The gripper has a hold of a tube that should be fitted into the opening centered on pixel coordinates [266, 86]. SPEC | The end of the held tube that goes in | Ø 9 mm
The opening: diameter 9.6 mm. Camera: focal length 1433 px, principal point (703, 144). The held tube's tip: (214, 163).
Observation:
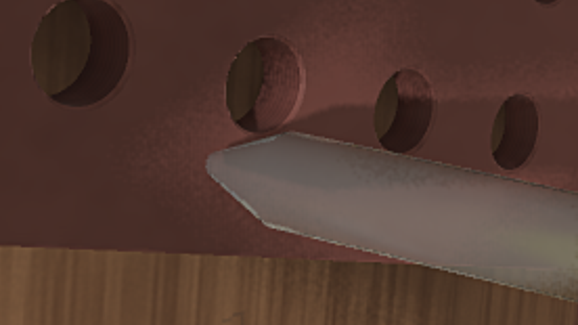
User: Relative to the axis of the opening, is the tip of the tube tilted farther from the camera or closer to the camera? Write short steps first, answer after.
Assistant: If it were straight, the tube would be seen about 43° from end-on
It's seen about 51° from end-on
Its back end leans 51 - 43 = 8° farther from the camera, so its tip points closer to the camera
=> Closer
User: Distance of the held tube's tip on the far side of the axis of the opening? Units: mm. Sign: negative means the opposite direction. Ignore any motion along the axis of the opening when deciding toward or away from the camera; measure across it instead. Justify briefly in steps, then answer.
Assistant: Tip at (214, 163), opening at (266, 86)
Gap along the axis ≈ 3.3 mm
Pushed straight in, it lands at (189, 157)
Its miss has a component of 56.8 px closer to the camera
Scale that way ≈ 7.93 px/mm
Offset = 56.8 / 7.93 = 7.2 mm
=> -7.2
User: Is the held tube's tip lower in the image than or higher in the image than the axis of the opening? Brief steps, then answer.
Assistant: Tip at (214, 163), opening at (266, 86)
Gap along the axis ≈ 3.3 mm
Pushed straight in, it lands at (189, 157)
Its miss has a component of 87.0 px down in the image
Scale that way ≈ 10.36 px/mm
Offset = 87.0 / 10.36 = 8.4 mm
=> Lower
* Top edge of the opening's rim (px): (278, 39)
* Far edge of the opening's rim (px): (301, 95)
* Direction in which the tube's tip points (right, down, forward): [-0.92, -0.18, 0.35]
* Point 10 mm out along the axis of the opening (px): (341, 102)
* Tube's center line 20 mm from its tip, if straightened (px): (374, 205)
